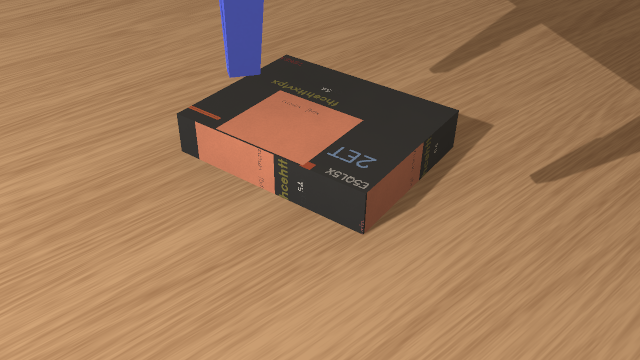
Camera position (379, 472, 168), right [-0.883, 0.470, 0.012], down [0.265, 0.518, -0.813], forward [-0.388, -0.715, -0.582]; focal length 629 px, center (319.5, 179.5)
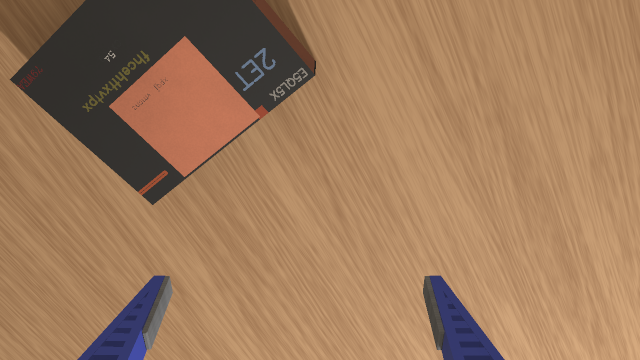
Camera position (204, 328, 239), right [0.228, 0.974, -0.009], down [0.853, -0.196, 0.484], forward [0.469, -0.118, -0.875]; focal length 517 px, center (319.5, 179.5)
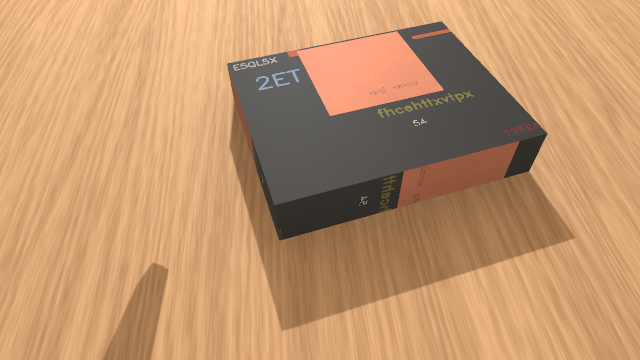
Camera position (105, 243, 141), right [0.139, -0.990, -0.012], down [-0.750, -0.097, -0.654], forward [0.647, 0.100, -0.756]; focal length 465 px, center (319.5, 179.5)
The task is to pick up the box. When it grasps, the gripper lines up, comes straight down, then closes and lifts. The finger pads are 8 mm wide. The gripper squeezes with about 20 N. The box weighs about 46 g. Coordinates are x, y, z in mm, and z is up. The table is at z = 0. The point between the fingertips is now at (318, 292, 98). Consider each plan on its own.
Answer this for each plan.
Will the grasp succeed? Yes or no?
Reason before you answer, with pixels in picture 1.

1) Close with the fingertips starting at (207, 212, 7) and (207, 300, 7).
Open fingertips: (370, 89) and (473, 170)
Their height above the table: 7 mm
Way in: clear.
The fingers overlap it by 14 mm from their tips.
They meet a corner or a slope.
That's too steep for friction to hold.
Answer: No

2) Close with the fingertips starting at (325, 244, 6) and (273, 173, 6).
Open fingertips: (182, 177) and (232, 87)
Their height above the table: 6 mm
Way in: clear.
The fingers overlap it by 15 mm from their tips.
They meet a corner or a slope.
That's too steep for friction to hold.
Answer: No
